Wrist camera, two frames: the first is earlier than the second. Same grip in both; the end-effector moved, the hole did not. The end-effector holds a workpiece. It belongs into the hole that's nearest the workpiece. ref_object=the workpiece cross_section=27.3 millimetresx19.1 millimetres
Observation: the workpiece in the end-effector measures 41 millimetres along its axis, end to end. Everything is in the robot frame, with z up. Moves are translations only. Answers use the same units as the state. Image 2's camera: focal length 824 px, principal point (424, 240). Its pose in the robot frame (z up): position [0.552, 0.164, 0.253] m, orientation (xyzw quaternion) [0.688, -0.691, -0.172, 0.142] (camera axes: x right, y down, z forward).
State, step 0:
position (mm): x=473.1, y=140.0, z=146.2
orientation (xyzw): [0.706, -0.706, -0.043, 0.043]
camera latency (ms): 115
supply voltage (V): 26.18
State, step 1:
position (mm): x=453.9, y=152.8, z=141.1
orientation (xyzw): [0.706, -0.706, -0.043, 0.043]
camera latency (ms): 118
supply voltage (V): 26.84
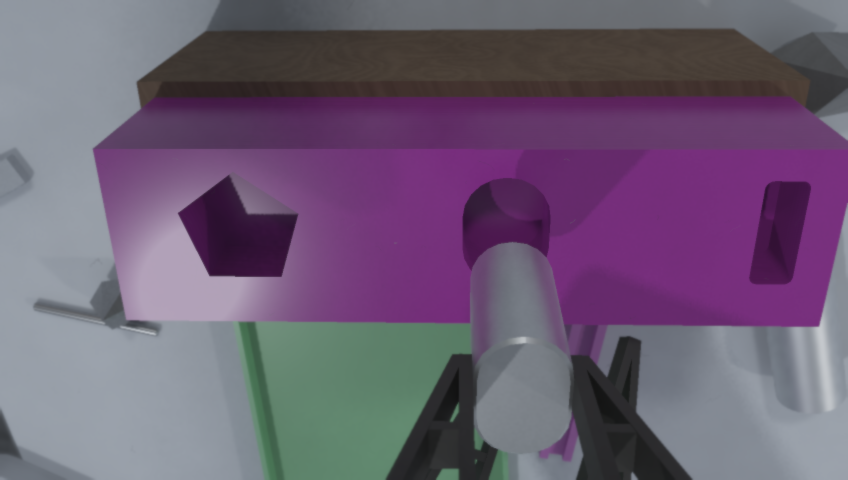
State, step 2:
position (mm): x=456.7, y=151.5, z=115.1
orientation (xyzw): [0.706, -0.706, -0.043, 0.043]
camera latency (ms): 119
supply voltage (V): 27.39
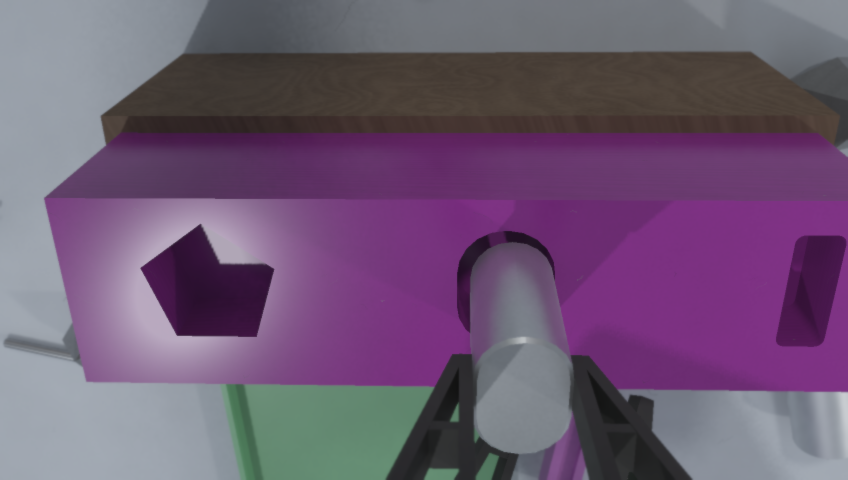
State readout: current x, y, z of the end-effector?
x=456.7, y=151.5, z=115.1
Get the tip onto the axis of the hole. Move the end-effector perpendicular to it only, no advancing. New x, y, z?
x=456.7, y=152.7, z=115.1
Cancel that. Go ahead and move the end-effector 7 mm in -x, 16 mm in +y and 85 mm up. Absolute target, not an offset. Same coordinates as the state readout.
x=449.7, y=167.5, z=200.1
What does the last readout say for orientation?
[0.706, -0.706, -0.043, 0.043]
